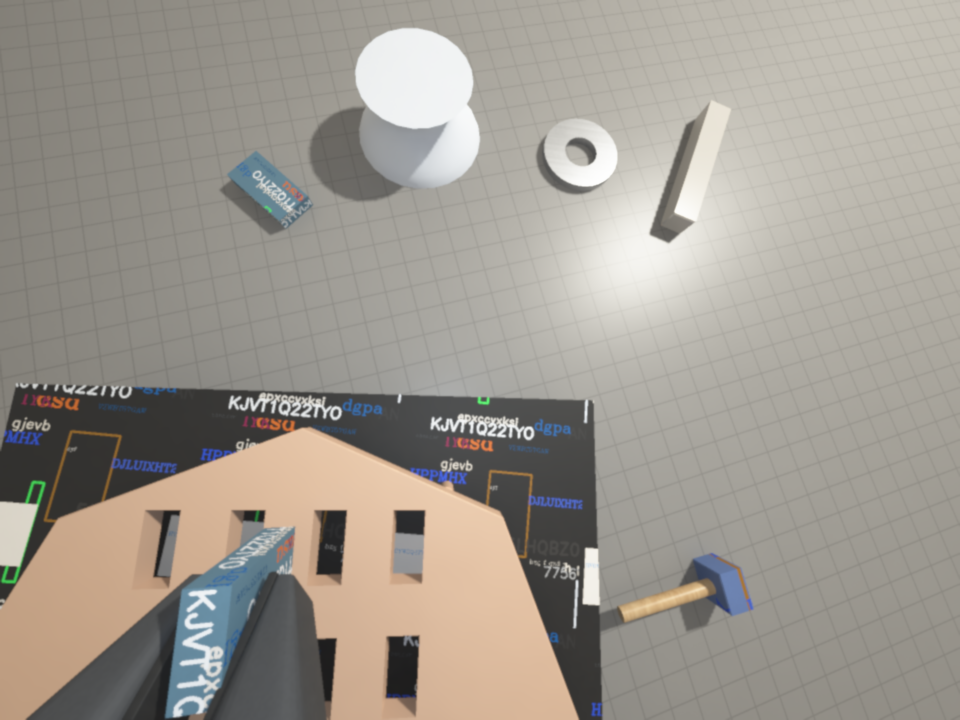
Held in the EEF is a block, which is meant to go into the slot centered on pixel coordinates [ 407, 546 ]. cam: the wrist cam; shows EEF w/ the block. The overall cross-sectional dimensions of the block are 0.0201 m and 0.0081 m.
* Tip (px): [276, 565]
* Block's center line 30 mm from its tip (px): [222, 624]
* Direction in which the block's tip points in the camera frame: [-0.20, 0.17, 0.97]
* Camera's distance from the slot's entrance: 13.1 cm
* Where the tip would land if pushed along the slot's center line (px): [293, 550]
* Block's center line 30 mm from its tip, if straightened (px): [205, 628]
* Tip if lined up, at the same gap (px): [403, 560]

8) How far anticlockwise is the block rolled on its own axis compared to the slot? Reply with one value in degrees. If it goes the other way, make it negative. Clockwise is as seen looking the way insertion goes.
1

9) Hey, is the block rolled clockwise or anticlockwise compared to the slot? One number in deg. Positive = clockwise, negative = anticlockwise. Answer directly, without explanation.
-1

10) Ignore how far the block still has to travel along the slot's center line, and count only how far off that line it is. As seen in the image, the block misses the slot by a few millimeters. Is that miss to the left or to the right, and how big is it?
To the left, 35.3 mm

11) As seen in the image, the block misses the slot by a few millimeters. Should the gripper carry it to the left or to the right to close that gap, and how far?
To the right, 35.3 mm

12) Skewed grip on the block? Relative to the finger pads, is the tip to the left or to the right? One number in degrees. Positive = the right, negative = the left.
-11

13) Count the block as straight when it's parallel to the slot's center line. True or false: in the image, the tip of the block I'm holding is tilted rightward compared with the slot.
False

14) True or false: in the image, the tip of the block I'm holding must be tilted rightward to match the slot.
True
